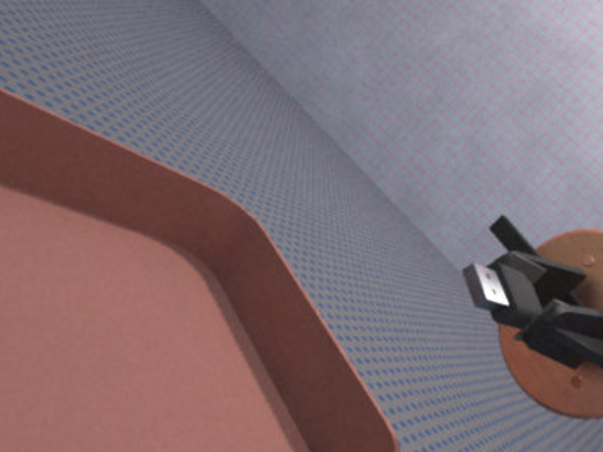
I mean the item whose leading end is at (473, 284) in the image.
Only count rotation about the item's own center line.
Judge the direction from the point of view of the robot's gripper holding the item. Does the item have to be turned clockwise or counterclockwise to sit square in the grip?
Clockwise
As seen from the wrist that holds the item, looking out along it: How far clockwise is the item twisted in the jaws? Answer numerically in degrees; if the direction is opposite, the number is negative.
-15
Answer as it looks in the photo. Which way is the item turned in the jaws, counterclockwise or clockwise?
Clockwise
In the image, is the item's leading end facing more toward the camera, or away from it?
Toward
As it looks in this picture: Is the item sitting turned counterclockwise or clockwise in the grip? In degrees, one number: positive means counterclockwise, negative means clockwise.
-15
